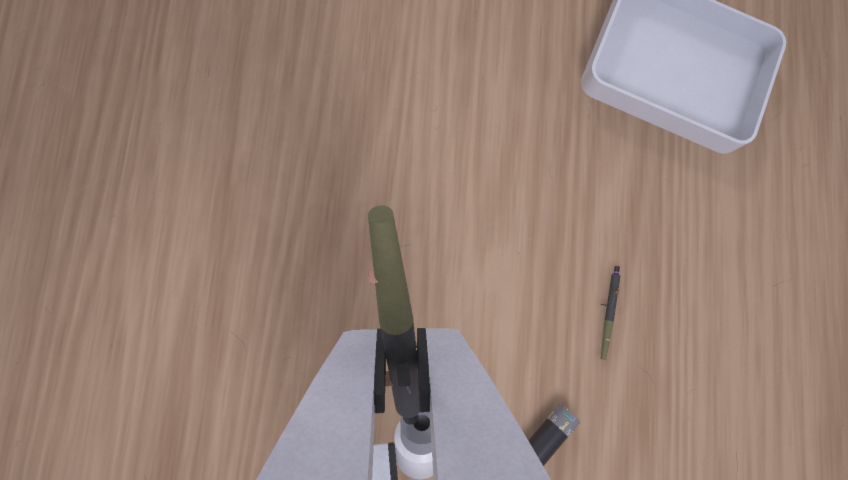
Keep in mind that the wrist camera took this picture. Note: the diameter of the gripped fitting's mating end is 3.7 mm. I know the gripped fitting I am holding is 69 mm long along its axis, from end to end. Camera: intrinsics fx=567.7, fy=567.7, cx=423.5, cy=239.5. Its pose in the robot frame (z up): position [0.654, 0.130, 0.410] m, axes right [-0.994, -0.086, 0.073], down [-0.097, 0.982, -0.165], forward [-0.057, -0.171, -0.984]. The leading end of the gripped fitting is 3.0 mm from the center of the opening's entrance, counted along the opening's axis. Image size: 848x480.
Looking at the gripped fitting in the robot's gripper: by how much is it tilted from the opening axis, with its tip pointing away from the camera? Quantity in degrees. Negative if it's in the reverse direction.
-3.3
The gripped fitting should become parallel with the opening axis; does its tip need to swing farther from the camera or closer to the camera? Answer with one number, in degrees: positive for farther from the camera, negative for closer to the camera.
3.3
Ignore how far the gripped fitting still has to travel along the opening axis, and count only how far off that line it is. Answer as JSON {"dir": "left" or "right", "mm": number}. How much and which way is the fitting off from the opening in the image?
{"dir": "left", "mm": 3}
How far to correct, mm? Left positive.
-3 mm
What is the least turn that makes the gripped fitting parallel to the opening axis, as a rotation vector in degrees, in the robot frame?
[-3, -4, -2]
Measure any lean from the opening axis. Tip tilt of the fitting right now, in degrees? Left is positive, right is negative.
-4.4°
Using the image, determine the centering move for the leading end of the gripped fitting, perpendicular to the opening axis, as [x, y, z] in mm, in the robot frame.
[-2.7, -0.2, 0.2]
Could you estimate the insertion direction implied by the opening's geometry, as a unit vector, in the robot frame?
[-0.08, 0.49, -0.87]
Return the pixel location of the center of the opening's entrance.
(421, 422)
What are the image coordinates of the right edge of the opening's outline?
(430, 423)
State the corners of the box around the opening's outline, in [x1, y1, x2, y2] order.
[413, 414, 430, 431]
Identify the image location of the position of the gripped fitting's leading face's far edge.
(411, 410)
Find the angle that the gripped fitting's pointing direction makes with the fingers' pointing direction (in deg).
70.3°
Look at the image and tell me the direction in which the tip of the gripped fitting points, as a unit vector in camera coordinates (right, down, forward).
[0.05, 0.68, 0.74]
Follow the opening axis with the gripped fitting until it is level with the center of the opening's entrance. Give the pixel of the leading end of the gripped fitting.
(410, 422)
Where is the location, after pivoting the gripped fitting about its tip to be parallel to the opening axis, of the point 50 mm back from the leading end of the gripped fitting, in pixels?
(413, 305)
